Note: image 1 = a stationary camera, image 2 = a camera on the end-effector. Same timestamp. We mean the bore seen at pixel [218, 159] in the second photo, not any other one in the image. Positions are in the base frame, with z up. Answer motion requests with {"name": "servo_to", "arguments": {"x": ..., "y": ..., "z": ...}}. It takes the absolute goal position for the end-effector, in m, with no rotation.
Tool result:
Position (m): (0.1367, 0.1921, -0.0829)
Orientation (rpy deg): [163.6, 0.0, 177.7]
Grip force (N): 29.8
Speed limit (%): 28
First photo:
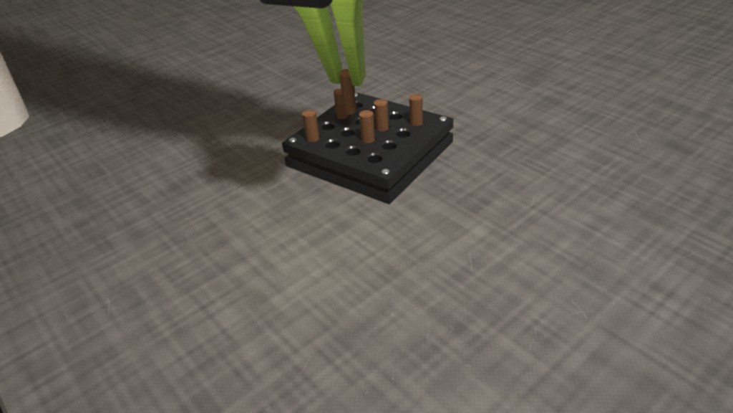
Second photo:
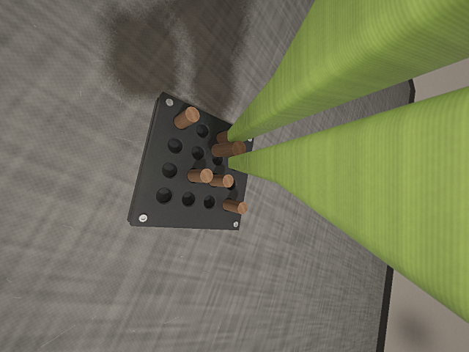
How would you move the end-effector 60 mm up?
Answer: {"name": "servo_to", "arguments": {"x": 0.1367, "y": 0.1921, "z": -0.0229}}
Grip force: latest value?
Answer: 29.8 N
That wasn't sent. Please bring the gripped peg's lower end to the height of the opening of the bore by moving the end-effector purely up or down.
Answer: {"name": "servo_to", "arguments": {"x": 0.1367, "y": 0.1921, "z": -0.0952}}
